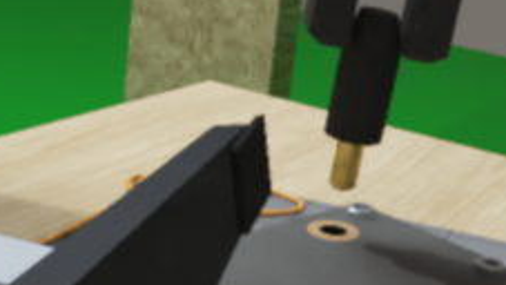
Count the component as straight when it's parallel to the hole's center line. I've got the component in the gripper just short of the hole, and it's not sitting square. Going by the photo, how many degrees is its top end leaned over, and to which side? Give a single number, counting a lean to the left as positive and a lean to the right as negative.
-4°
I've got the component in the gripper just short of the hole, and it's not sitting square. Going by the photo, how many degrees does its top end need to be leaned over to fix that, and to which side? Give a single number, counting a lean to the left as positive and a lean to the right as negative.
4°
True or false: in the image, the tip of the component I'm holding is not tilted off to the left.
False
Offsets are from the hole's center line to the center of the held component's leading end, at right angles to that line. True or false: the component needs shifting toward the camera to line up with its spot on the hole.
False
